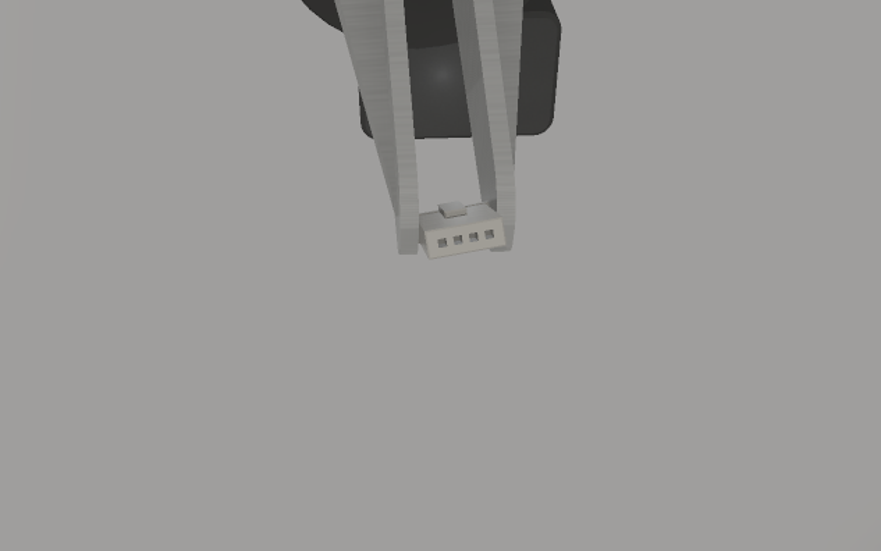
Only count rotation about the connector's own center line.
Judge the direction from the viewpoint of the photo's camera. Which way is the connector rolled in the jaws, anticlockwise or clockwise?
Anticlockwise
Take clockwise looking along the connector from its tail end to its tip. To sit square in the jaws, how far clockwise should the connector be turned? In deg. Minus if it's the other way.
-9
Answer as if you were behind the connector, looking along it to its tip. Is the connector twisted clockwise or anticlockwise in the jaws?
Clockwise
